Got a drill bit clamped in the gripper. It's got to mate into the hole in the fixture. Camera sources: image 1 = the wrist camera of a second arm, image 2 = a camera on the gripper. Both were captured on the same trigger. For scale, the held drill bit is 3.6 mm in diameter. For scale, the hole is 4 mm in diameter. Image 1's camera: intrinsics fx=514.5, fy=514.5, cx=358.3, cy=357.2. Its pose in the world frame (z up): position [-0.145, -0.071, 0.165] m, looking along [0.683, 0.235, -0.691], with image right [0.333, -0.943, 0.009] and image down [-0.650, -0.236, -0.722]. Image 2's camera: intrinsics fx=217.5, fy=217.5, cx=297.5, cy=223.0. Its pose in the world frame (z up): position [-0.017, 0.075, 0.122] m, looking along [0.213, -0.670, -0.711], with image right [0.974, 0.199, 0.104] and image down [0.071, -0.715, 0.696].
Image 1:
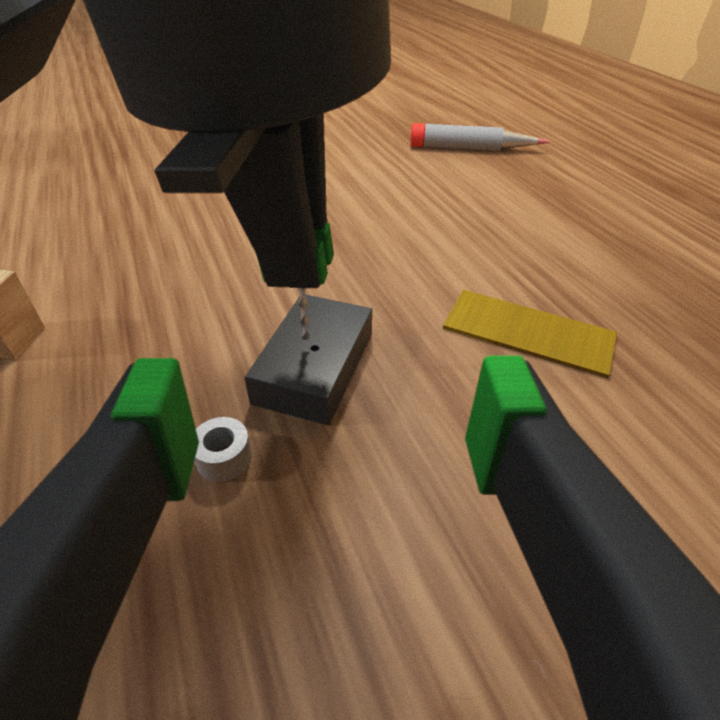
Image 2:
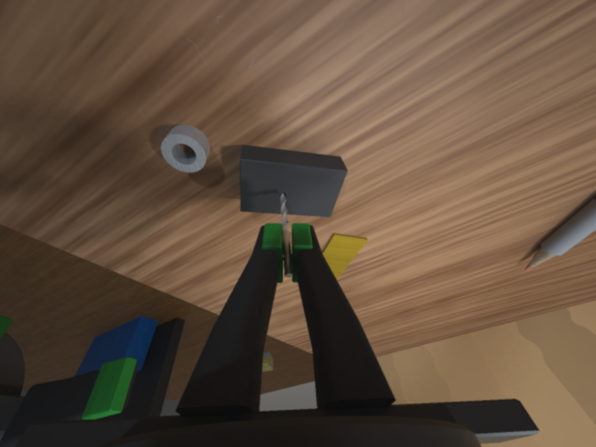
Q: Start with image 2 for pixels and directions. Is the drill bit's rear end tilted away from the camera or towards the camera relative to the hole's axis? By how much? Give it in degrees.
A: 0 degrees
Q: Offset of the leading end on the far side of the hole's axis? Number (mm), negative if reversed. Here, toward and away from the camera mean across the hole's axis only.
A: -4
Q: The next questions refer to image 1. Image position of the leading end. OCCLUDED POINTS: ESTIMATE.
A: (305, 338)
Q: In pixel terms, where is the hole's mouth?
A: (314, 348)
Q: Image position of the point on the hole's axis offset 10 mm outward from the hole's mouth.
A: (313, 330)
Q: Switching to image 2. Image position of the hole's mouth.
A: (282, 195)
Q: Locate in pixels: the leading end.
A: (283, 195)
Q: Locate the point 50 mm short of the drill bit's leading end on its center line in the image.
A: (288, 270)
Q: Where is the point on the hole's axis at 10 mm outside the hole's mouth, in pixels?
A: (283, 206)
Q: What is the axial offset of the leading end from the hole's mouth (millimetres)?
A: 5 mm
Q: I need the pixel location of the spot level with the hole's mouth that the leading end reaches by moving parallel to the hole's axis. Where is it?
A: (282, 190)
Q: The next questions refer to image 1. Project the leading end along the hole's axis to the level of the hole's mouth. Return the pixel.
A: (306, 347)
